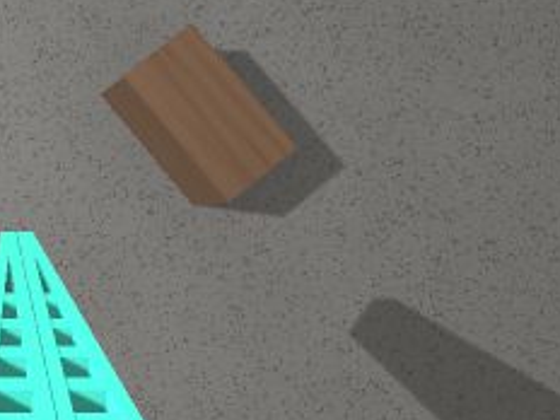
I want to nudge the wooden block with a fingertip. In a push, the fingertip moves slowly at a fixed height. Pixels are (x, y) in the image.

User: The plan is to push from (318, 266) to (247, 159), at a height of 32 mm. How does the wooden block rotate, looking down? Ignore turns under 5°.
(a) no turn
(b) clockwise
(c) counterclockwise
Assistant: a
